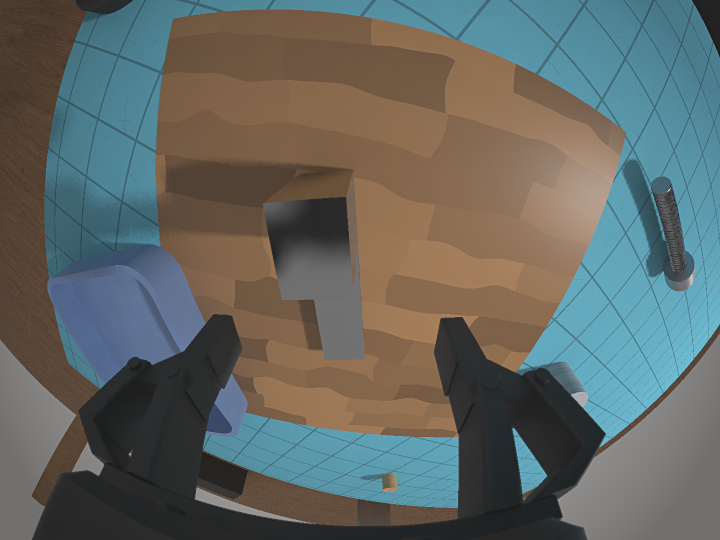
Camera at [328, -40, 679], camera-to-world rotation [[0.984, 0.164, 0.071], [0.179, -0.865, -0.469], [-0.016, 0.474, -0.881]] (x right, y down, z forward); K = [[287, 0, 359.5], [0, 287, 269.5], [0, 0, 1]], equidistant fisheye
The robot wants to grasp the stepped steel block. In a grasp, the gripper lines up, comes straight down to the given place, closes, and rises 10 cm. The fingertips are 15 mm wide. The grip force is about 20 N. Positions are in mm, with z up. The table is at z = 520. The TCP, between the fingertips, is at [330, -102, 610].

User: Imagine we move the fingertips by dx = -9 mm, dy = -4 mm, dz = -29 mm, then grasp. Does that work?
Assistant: Yes.

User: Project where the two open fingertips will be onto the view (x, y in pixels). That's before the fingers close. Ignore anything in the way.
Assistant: [241, 292] and [398, 294]

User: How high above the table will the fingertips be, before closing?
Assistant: 61 mm

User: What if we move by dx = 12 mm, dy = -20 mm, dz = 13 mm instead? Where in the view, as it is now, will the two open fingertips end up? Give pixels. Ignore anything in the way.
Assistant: [262, 403] and [453, 405]

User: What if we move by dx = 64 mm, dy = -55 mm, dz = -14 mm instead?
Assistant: [381, 413] and [502, 402]

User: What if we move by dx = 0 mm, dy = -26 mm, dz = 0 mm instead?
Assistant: [243, 378] and [414, 384]

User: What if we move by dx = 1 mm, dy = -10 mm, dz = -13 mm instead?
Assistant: [254, 331] and [424, 334]

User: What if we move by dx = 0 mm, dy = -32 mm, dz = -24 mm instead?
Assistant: [260, 350] and [403, 354]

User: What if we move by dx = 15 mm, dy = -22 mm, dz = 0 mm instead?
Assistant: [279, 380] and [453, 380]

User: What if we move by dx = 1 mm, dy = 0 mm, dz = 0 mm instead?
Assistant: [241, 333] and [440, 336]

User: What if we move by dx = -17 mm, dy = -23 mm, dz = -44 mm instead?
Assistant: [240, 303] and [370, 306]
